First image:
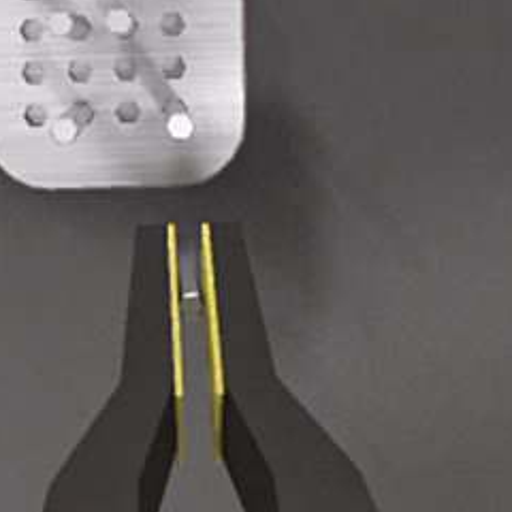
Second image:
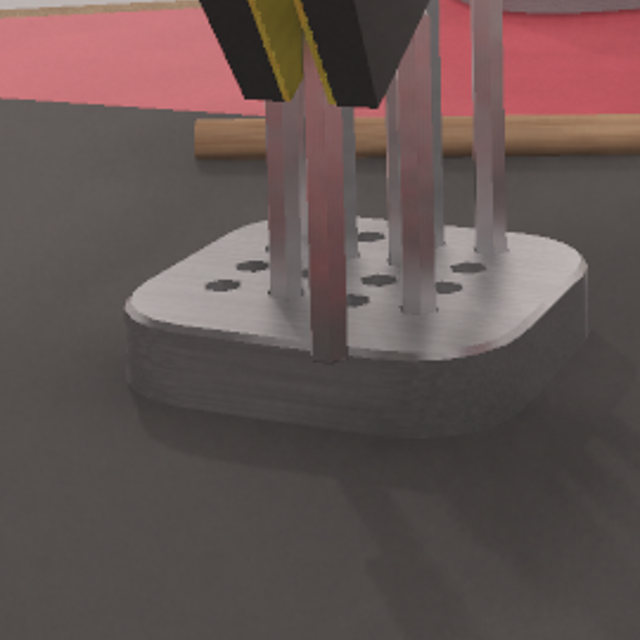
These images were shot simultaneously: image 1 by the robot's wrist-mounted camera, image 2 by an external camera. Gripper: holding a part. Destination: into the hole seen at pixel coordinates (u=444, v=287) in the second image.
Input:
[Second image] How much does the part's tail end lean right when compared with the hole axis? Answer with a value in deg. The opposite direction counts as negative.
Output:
0
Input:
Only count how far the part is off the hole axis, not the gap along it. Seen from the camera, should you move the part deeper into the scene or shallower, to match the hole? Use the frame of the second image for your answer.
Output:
Deeper
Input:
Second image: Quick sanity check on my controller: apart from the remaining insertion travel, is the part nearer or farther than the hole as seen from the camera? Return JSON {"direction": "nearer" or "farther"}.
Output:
{"direction": "nearer"}
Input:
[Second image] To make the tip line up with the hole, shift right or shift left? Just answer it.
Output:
Right
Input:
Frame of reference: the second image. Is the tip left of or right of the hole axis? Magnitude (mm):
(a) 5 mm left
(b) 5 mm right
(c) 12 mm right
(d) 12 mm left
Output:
d
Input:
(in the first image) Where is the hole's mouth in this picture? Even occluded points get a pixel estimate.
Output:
(173,67)
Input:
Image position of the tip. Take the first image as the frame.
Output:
(181,245)
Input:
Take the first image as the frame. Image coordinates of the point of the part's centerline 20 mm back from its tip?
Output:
(186,274)
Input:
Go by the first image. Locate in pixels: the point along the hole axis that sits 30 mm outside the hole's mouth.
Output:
(178,72)
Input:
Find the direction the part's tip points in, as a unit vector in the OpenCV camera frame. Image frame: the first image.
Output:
[-0.03, -0.23, 0.97]
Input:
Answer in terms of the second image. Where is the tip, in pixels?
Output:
(329,357)
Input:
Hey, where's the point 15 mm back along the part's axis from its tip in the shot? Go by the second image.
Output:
(325,203)
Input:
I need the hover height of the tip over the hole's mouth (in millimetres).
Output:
3
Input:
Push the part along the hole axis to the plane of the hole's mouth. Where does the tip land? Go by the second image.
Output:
(330,385)
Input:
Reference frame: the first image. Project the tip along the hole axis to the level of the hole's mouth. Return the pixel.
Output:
(181,241)
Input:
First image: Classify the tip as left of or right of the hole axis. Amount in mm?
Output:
1 mm right
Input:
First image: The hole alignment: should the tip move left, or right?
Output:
Left
